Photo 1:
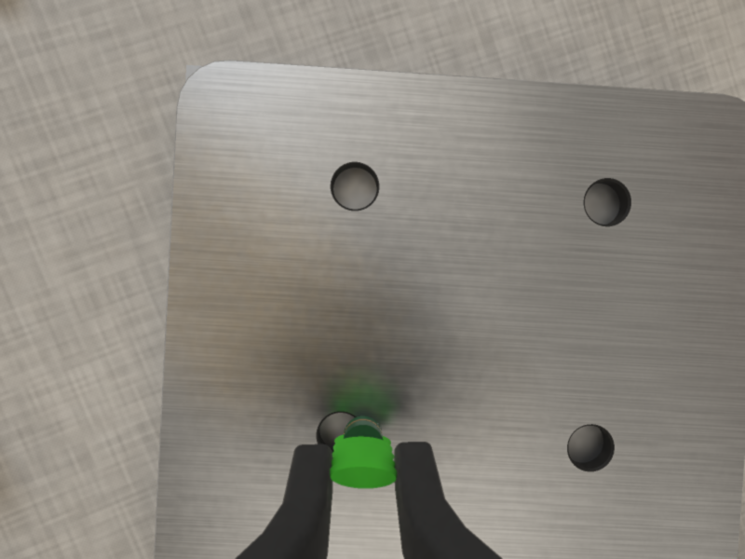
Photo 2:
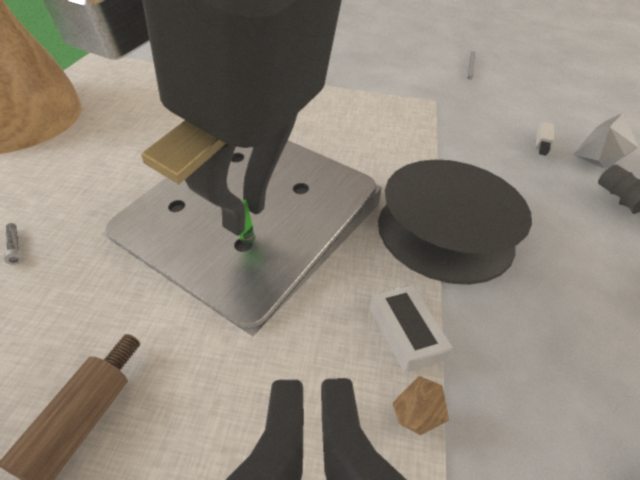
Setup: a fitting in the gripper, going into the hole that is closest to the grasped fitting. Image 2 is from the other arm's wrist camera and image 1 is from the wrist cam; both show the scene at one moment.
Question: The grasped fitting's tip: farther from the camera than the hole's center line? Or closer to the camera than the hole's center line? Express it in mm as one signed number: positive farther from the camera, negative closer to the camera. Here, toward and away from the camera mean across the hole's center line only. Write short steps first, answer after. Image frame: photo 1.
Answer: Photo 1: tip at (362, 435), hole at (340, 435)
Photo 2: tip at (248, 238), hole at (243, 244)
Let g be the gap along the axis, d the offset away from photo 1's camera, and s the offset to the right in photo 1
s ≈ 5.3 mm
In photo 1 it looks -0.6 mm out along the axis: 0.32 g + 0.95 d - 0.06 s = -0.6
In photo 2 it looks 3.1 mm out along the axis: 0.64 g - 0.59 d + 0.48 s = 3.1
Solving: g = 0.5 mm, d = -0.4 mm
Answer: -0.4
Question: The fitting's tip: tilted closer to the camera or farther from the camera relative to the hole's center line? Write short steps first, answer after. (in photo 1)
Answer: If it were straight, the fitting would be seen about 18° from end-on
It's seen about 15° from end-on
Its tail end leans 18 - 15 = 3° closer to the camera, so its tip points farther from the camera
Answer: farther
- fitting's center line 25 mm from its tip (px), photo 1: (363, 471)
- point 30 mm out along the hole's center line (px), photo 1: (333, 490)
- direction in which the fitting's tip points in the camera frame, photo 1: [-0.02, 0.04, 1.00]
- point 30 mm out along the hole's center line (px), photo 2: (235, 211)
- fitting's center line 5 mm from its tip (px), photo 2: (246, 233)
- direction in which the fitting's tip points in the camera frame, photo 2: [0.06, 0.66, 0.75]
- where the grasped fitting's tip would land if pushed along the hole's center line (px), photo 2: (248, 238)
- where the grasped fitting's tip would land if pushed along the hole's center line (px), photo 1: (362, 434)
